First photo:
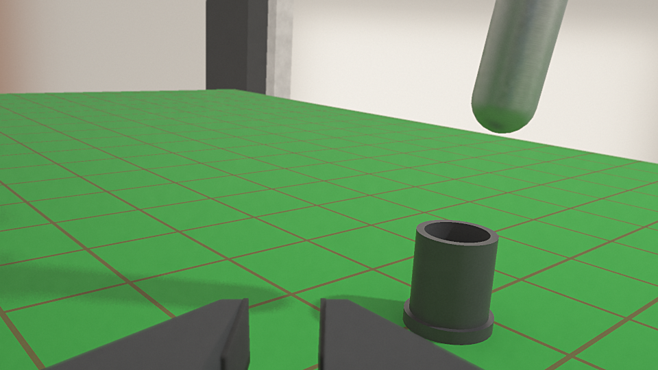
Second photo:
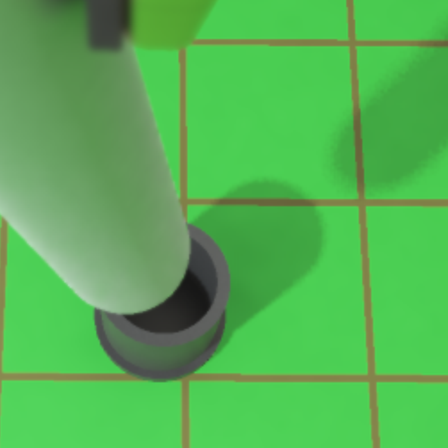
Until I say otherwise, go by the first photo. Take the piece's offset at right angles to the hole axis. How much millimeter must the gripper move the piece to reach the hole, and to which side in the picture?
9.3 mm to the left
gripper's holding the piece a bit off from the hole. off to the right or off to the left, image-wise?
to the right
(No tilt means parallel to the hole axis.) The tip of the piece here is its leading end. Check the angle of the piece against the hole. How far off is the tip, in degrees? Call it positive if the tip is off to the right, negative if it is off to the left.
-8°
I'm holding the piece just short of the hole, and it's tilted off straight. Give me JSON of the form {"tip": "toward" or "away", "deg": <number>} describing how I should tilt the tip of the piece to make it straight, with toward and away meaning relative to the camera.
{"tip": "toward", "deg": 3}
